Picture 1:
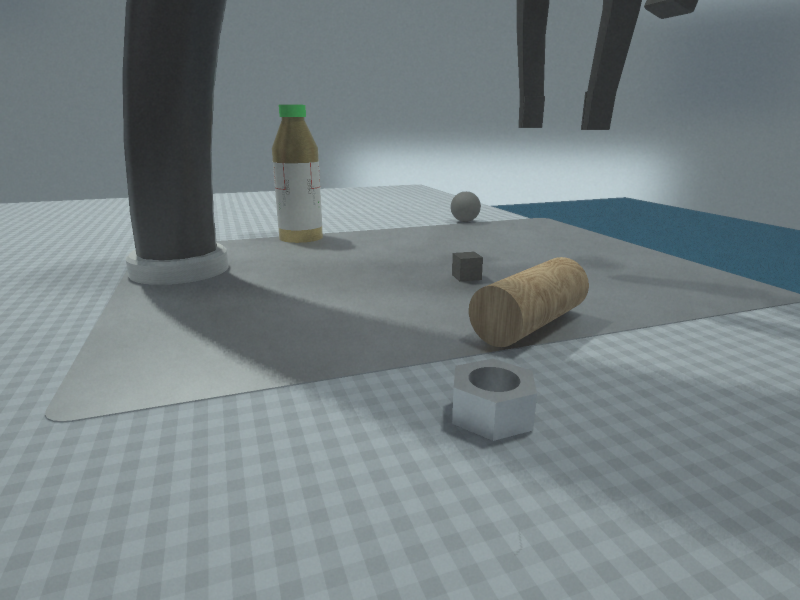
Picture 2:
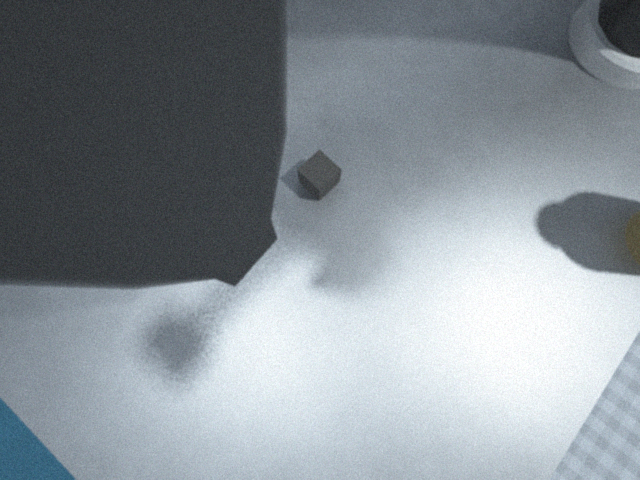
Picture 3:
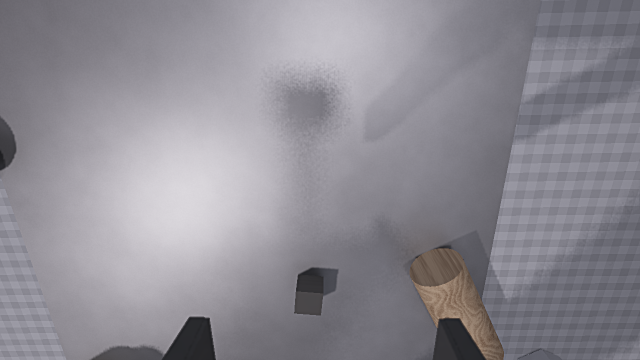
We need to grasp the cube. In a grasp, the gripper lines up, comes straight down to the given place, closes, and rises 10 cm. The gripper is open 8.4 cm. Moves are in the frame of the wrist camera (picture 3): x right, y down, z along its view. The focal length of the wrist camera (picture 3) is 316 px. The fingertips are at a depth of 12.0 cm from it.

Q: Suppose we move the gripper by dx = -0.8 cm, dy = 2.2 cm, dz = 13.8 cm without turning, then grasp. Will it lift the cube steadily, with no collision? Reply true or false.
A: true

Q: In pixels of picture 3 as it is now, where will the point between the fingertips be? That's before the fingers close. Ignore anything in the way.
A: [311, 281]

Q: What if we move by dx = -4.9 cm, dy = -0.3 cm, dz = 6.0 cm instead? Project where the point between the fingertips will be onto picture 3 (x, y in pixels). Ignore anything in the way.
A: [237, 281]

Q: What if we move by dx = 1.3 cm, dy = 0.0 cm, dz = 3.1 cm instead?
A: [349, 307]
